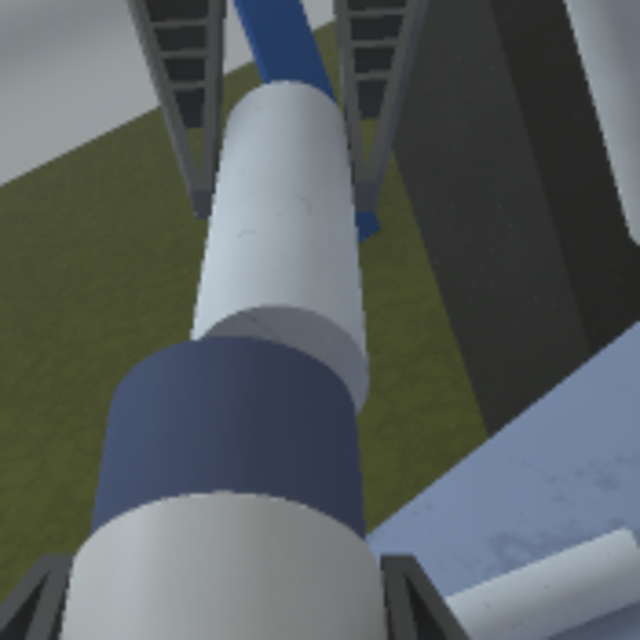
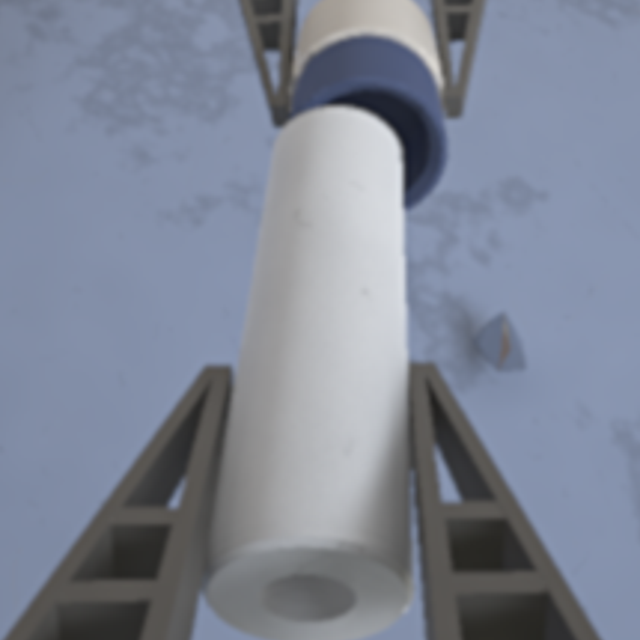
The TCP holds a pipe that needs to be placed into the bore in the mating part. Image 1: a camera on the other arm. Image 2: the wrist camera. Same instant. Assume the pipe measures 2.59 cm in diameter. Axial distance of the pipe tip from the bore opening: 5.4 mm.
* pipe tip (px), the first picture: (277, 381)
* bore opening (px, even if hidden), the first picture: (233, 420)
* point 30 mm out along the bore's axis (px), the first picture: (239, 273)
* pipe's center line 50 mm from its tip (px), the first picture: (283, 212)
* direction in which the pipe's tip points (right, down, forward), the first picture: [-0.02, 0.47, -0.88]
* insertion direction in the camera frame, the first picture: [0.00, 0.63, -0.78]
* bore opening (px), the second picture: (367, 152)
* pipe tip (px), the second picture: (336, 158)
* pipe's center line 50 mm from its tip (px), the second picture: (323, 366)
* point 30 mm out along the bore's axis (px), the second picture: (367, 234)
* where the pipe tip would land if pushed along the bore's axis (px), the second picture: (337, 146)
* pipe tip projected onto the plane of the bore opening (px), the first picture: (277, 411)
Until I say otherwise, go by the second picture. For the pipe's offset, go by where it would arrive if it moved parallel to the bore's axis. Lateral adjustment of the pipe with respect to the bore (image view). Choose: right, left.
Right
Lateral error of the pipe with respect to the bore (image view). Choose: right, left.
Left
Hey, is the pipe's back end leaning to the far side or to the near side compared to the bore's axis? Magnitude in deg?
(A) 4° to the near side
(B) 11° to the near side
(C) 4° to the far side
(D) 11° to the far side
D
